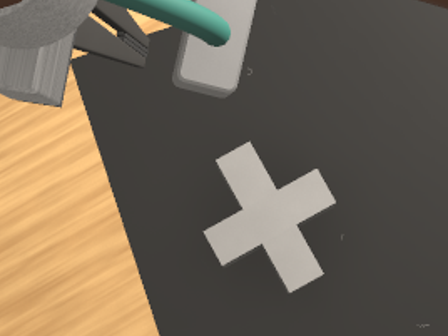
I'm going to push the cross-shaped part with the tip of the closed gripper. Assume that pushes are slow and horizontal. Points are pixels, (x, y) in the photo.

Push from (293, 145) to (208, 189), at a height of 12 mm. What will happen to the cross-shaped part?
It slides, and turns counterclockwise by about 45° (seen from above).
